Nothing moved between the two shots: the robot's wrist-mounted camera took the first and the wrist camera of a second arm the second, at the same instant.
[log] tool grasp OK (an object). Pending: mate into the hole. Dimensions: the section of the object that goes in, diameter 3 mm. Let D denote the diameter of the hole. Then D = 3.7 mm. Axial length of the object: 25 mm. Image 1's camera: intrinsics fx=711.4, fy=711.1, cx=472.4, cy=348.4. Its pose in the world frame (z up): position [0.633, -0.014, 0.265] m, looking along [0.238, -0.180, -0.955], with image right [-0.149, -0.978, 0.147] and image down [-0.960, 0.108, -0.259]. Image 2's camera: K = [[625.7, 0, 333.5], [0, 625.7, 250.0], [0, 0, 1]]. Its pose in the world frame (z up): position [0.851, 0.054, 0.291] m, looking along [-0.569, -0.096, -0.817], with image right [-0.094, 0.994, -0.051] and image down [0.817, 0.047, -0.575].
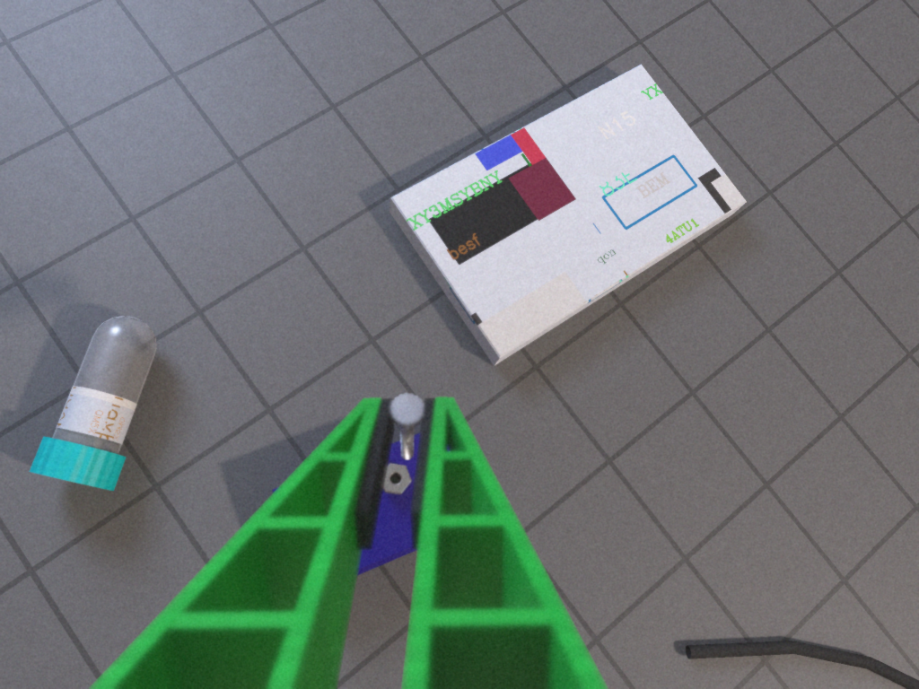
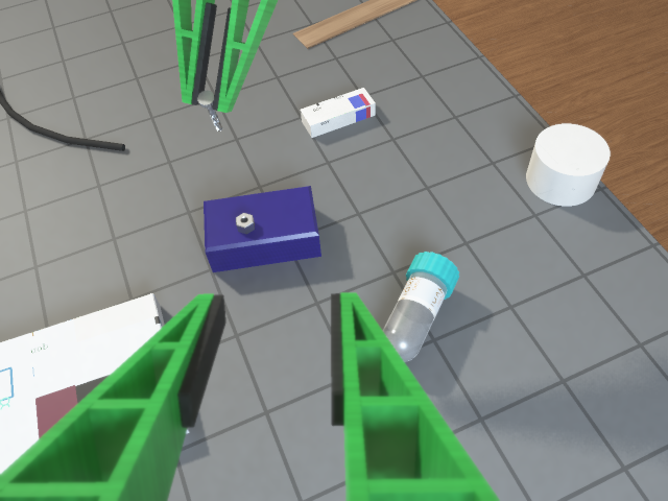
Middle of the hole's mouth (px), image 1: [395, 478]
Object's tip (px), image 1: [407, 453]
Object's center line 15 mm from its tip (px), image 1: [407, 428]
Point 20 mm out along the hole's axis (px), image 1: [398, 472]
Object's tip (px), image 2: [219, 128]
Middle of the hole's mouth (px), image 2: [244, 219]
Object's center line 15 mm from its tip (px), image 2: [211, 110]
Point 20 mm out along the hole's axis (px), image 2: [237, 195]
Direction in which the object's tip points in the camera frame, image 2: [0.05, 0.33, 0.94]
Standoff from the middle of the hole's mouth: 66.7 mm
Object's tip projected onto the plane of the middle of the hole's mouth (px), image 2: [244, 219]
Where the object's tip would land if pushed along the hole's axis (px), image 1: [395, 478]
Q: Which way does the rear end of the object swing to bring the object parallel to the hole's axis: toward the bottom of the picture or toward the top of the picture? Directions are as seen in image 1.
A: Down
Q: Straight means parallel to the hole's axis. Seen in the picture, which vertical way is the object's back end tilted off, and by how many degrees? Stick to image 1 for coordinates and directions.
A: Up, 15°
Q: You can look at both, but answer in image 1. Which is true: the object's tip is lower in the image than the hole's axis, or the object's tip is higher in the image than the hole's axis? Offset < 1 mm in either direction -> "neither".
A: neither
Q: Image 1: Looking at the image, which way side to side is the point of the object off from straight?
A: Right
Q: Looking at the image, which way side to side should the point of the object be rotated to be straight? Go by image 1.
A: Left
